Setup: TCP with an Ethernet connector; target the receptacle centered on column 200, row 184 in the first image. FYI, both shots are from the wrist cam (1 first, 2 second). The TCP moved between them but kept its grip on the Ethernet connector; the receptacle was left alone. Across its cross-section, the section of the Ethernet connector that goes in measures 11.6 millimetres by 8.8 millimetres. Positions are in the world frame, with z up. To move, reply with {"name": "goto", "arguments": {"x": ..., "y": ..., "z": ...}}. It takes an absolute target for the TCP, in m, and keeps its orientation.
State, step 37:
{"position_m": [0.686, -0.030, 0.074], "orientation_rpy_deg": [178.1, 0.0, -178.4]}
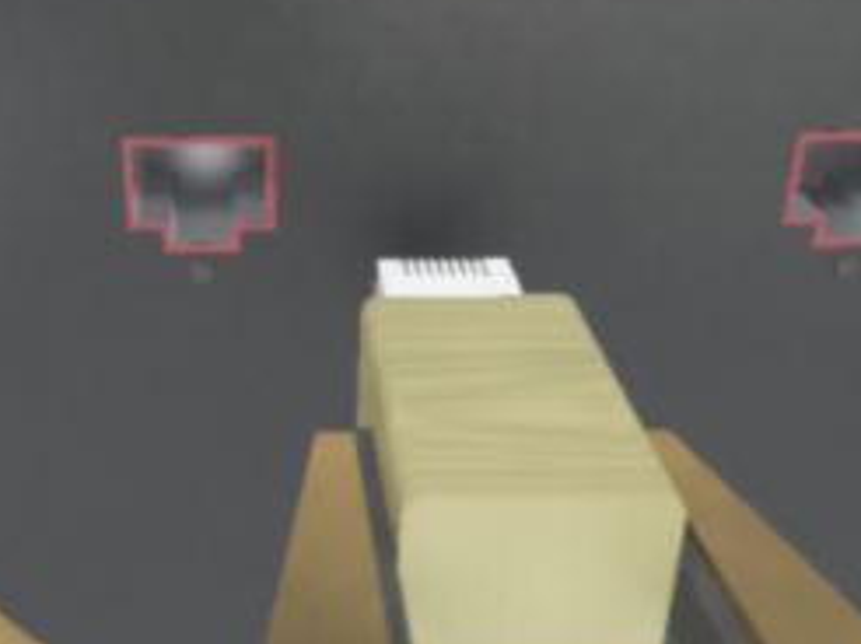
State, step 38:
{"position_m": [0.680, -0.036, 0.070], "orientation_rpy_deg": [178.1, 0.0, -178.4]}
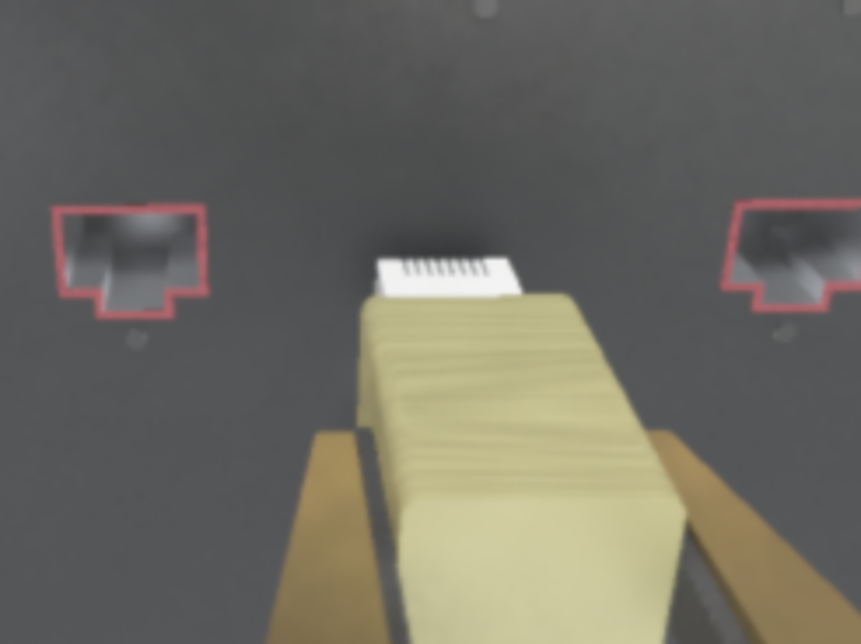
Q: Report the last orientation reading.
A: [178.1, 0.0, -178.4]
